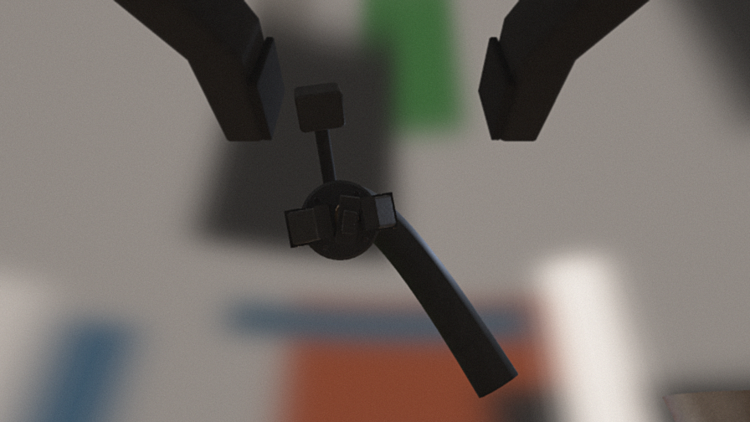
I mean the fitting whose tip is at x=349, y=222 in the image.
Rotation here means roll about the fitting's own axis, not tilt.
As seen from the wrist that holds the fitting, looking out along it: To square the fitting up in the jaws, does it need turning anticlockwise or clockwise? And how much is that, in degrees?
16 deg clockwise

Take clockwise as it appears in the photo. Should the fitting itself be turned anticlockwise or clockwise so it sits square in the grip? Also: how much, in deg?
16 deg anticlockwise
